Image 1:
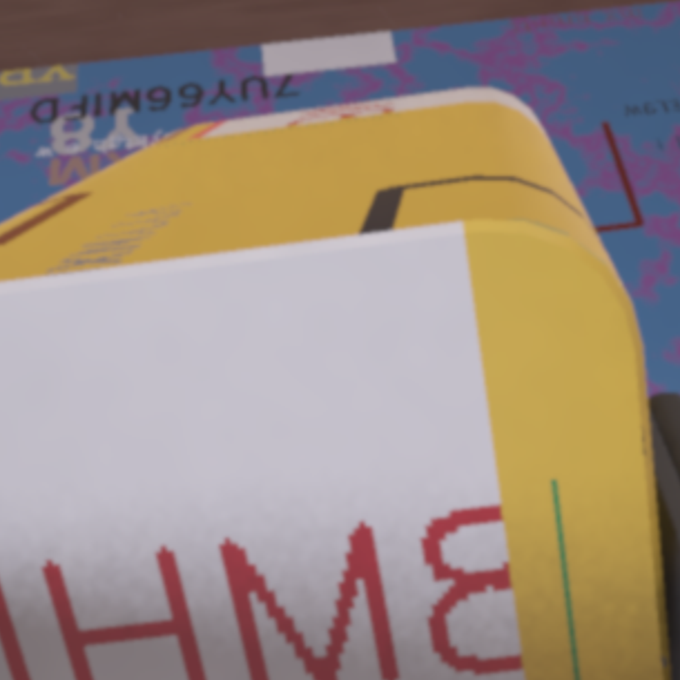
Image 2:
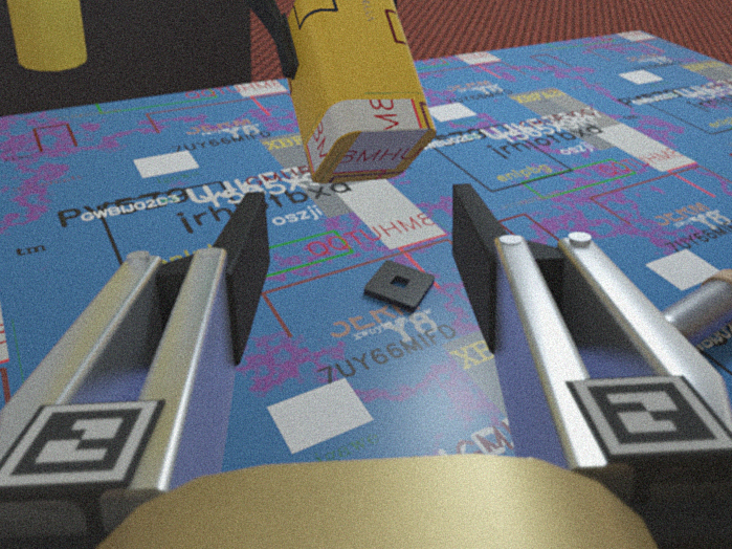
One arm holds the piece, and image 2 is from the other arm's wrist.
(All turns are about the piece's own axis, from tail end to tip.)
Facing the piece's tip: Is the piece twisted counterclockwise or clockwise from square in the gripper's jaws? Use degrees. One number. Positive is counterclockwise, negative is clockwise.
-6
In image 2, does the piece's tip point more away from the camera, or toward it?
toward
